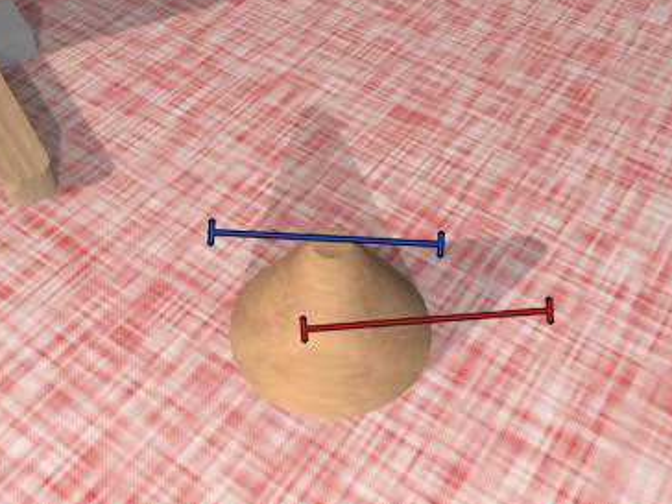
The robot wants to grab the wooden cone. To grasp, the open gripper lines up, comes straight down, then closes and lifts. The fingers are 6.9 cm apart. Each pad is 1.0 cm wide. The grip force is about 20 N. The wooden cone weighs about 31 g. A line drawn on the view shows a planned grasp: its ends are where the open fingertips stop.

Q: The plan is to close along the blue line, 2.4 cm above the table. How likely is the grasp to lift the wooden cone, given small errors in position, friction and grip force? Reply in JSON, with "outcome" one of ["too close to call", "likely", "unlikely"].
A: {"outcome": "unlikely"}
